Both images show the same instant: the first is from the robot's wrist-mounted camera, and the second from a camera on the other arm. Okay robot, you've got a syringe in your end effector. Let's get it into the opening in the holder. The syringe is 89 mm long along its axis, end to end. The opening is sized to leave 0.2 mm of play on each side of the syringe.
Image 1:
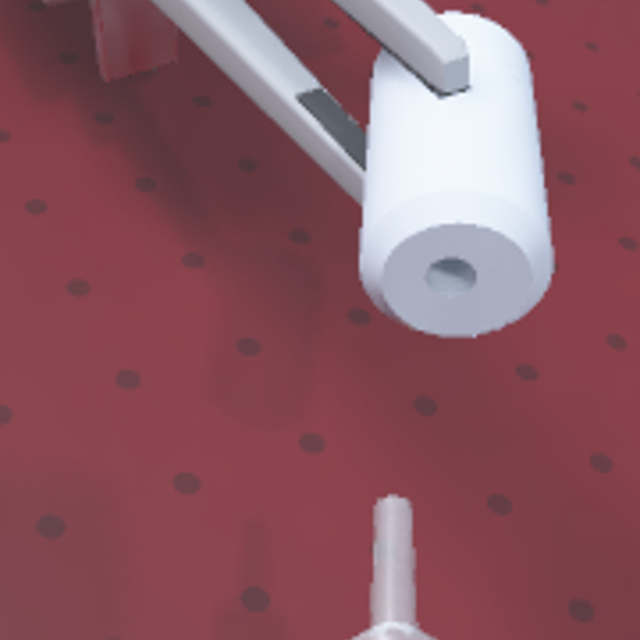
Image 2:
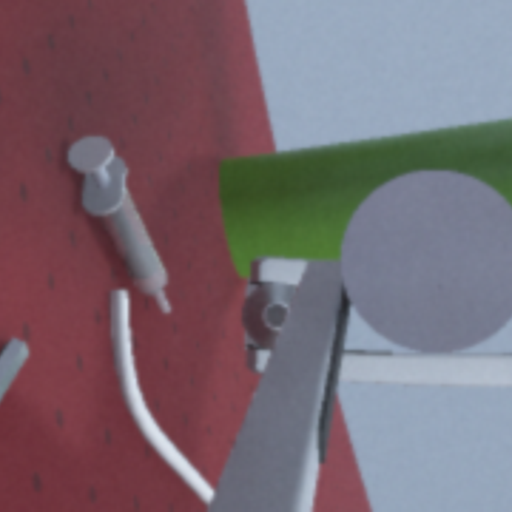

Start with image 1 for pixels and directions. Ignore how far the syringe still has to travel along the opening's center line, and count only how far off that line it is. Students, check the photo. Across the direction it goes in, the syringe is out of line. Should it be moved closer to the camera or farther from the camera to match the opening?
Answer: Closer
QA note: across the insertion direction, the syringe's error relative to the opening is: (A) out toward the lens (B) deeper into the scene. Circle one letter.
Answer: B
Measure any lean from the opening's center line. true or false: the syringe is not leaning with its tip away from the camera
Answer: true
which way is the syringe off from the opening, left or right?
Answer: left
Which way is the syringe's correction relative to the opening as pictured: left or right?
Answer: Right
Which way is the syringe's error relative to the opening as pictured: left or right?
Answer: Left
